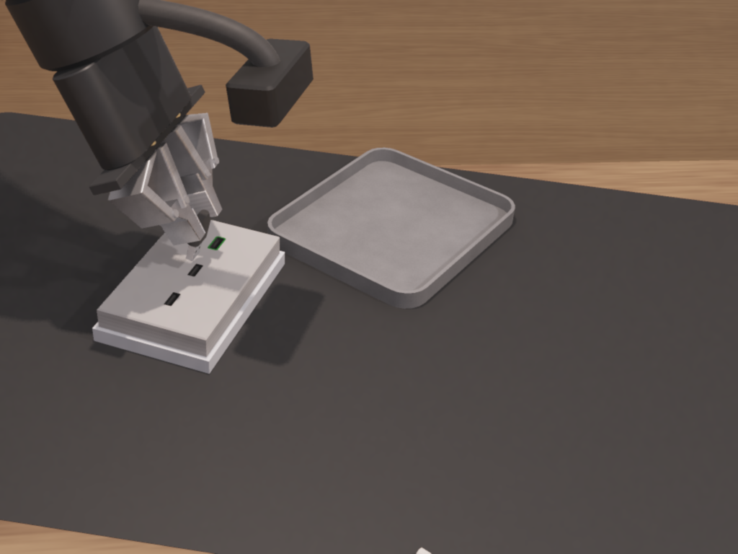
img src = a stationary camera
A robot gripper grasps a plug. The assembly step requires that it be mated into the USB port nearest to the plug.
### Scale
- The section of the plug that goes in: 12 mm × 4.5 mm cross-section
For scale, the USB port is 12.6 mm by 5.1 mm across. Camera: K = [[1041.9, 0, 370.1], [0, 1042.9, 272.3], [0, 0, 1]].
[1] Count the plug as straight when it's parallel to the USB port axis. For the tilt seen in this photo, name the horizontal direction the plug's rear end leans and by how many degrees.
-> Right, 14°

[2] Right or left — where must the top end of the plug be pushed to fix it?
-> It must be pushed to the left.

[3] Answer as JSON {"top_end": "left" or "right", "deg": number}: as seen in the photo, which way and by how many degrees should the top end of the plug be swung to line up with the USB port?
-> {"top_end": "left", "deg": 14}

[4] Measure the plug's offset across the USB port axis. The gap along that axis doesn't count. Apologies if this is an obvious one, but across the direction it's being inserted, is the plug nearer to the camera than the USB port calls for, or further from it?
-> further

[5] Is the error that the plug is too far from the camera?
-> Yes

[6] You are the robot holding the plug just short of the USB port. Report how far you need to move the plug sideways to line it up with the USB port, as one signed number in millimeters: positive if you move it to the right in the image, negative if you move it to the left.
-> +1 mm

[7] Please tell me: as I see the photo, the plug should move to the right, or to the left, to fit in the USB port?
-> To the right

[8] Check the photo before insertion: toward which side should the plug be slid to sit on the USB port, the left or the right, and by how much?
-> The right, 1 mm
